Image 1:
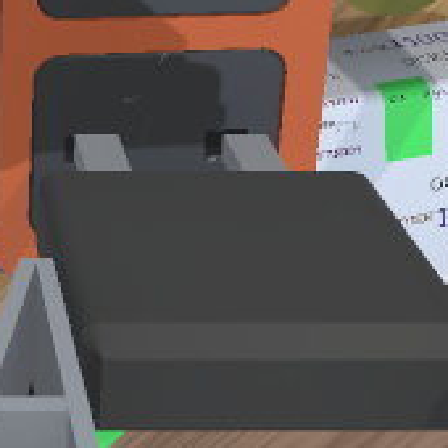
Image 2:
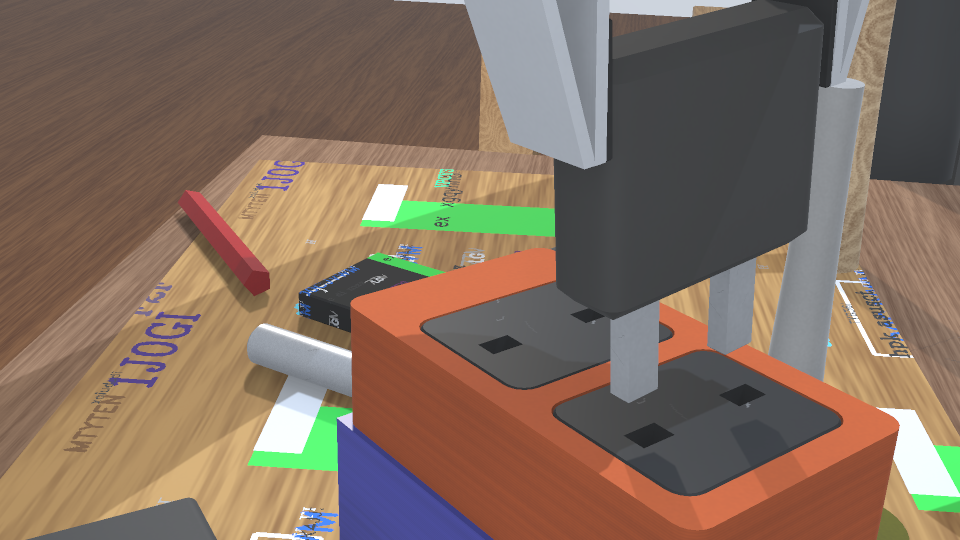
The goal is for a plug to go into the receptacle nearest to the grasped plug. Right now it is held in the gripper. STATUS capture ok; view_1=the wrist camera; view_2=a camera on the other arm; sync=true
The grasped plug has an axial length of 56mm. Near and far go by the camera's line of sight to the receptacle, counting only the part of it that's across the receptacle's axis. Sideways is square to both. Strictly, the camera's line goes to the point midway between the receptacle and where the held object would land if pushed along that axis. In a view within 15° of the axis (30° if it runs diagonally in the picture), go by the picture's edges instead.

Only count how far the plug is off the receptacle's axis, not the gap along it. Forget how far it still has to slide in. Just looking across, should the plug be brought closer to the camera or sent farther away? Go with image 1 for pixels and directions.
farther away

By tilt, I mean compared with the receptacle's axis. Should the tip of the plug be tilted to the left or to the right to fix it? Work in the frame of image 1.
The tip should be tilted to the left.

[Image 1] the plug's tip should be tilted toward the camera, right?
yes
